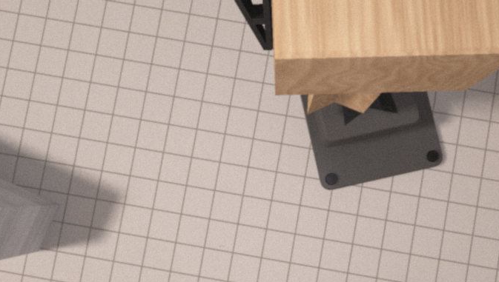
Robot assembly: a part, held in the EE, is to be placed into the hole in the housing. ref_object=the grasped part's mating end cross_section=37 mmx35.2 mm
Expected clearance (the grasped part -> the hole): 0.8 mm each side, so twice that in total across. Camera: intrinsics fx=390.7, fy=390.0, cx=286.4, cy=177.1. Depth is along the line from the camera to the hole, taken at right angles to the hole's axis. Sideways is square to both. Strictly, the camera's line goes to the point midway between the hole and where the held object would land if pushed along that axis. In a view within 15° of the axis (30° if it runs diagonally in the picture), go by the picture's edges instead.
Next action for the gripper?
Tilt the part's back end 3 degrees closer to the camera, pivoting on its bottom. Turn it 11 degrees counterclockwise, as seen from its back end. Move the part 13 mm right and 8 mm farther from the camera. Then push it straight in.

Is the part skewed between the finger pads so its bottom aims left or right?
Left

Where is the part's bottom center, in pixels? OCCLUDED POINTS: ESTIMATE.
[332, 77]

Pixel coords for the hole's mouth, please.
[362, 83]

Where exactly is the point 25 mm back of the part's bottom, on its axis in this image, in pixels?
[343, 53]

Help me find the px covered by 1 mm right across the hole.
2.2

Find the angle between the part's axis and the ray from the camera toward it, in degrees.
21

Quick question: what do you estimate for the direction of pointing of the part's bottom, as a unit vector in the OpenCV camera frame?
[-0.03, 0.09, 1.00]

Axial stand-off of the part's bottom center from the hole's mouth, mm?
15 mm

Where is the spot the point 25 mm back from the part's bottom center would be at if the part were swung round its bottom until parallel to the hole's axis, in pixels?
[340, 55]

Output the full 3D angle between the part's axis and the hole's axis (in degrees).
3
